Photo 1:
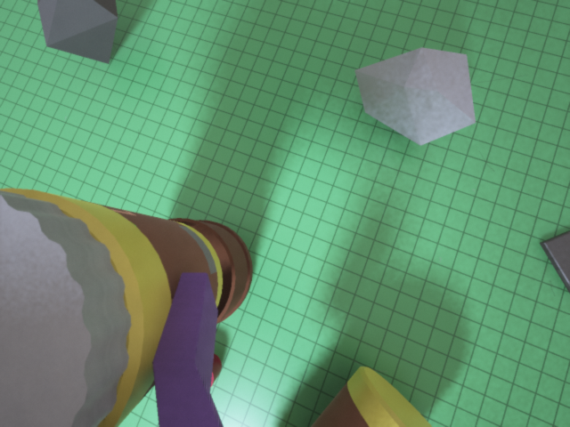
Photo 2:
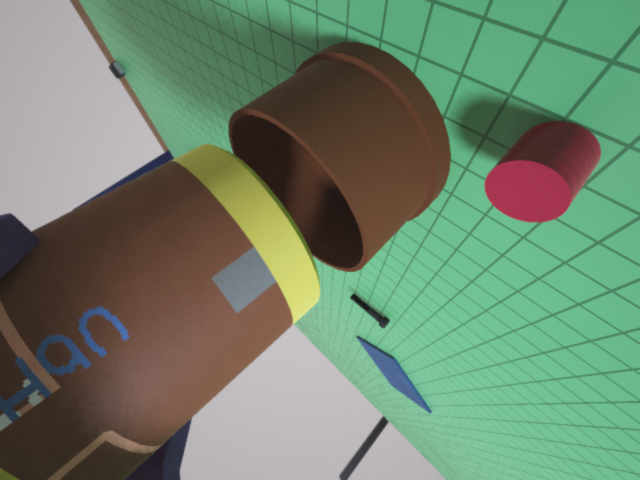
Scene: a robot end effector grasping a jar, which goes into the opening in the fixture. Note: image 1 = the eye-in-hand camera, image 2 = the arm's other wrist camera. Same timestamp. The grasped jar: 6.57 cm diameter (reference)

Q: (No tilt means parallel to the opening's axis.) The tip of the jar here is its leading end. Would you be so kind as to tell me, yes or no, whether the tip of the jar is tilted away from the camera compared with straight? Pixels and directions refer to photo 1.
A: Yes
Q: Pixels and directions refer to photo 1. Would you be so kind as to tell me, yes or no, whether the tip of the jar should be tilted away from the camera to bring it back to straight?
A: No
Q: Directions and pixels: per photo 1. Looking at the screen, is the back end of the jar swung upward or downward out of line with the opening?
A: downward
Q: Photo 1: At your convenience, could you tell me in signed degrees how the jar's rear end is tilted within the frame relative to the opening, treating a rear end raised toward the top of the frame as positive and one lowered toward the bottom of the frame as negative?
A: -2°
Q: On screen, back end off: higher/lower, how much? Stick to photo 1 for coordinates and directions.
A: Lower, 2°
